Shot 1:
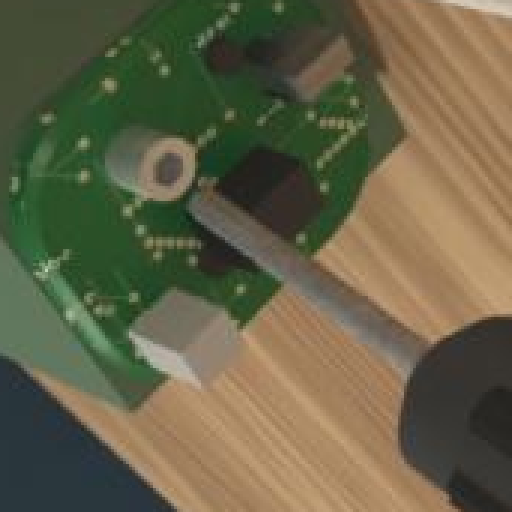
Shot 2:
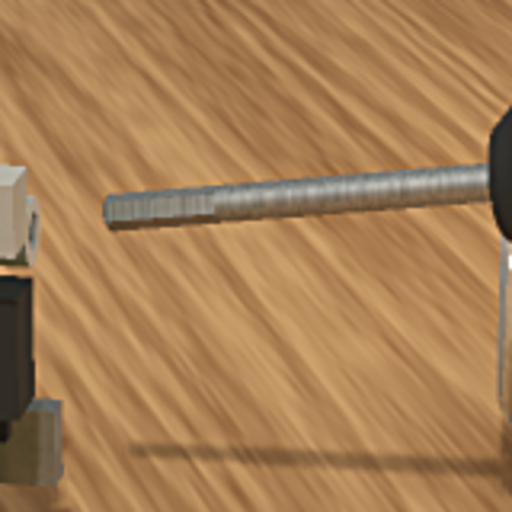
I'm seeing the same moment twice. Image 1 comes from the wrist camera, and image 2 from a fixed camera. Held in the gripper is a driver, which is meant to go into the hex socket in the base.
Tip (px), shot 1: [201, 201]
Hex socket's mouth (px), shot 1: [168, 169]
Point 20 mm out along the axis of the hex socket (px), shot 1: [321, 226]
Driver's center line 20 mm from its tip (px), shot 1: [340, 302]
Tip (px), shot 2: [107, 213]
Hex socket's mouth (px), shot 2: [33, 231]
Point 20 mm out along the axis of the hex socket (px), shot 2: [265, 243]
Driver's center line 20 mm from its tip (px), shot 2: [334, 194]
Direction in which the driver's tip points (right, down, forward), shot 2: [-0.91, 0.08, 0.41]
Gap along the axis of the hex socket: 6.5 mm
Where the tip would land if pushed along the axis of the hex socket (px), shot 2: [33, 209]
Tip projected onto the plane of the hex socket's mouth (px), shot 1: [152, 183]
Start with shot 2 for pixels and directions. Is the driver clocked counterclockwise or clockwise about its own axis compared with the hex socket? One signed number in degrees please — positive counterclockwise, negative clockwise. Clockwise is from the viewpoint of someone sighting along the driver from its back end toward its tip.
-18
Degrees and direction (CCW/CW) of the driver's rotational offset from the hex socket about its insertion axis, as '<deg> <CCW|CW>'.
18 CW
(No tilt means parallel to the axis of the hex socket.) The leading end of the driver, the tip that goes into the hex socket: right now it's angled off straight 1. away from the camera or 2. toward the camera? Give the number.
1
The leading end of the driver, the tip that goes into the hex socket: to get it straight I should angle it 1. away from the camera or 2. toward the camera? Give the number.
2
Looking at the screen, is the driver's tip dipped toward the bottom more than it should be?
Yes
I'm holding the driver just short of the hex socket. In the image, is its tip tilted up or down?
Down
